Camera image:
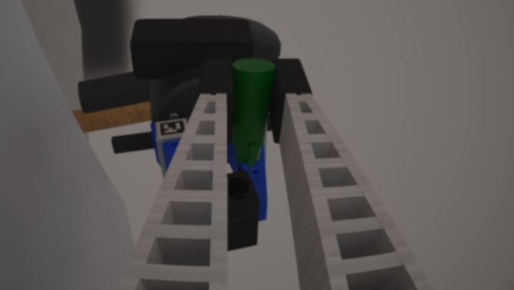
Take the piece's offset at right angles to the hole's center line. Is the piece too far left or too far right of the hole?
right
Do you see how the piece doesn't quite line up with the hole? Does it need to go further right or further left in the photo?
It needs to go further left.
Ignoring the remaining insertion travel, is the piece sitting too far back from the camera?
Yes.
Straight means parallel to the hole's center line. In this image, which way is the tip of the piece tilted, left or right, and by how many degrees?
Left, 4.0 degrees
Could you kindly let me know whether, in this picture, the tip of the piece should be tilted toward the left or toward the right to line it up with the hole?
The tip should be tilted toward the right.
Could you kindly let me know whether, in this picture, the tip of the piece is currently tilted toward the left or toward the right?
The tip is tilted toward the left.
